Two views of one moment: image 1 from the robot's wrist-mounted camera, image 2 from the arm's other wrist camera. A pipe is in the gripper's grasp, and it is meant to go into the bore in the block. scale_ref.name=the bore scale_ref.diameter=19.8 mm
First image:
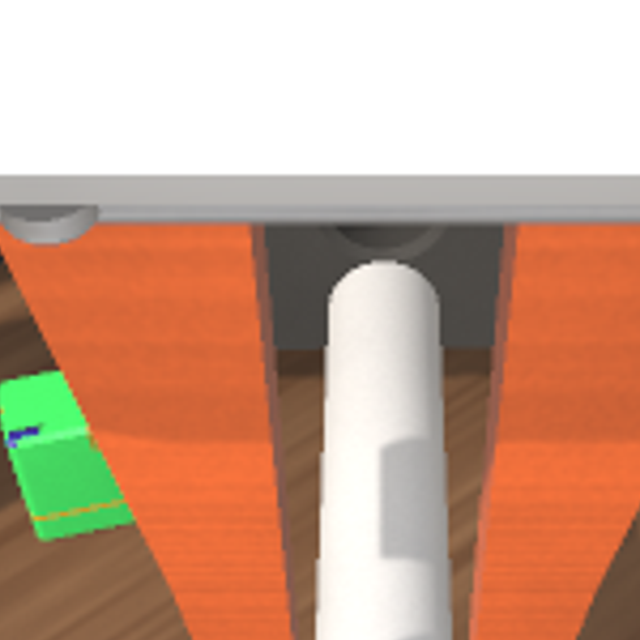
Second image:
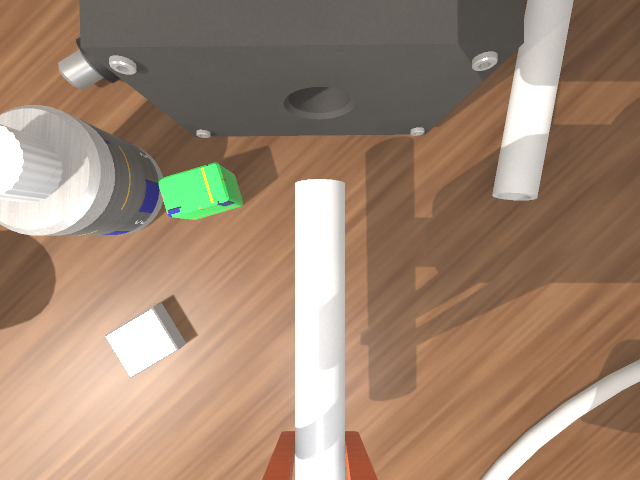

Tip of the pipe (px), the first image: [383, 311]
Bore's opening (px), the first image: [382, 199]
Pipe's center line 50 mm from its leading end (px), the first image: [383, 558]
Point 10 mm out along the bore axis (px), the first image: [383, 238]
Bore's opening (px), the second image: [319, 105]
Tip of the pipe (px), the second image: [320, 184]
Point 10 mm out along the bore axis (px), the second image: [319, 136]
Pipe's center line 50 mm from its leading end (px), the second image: [320, 335]
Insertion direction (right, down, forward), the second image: [-0.01, -1.00, -0.02]
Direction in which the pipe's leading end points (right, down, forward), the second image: [0.00, -1.00, 0.00]
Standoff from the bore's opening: 25.1 mm
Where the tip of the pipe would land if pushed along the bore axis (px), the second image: [319, 107]
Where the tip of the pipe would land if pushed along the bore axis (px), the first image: [382, 210]
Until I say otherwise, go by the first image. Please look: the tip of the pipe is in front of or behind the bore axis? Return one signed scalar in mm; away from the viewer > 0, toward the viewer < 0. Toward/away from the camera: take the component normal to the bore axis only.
1.9
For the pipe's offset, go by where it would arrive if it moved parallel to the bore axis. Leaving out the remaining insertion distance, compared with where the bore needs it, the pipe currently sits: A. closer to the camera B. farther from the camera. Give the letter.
B
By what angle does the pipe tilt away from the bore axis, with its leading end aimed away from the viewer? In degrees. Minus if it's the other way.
1
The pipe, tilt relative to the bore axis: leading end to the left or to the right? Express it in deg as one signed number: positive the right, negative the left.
1
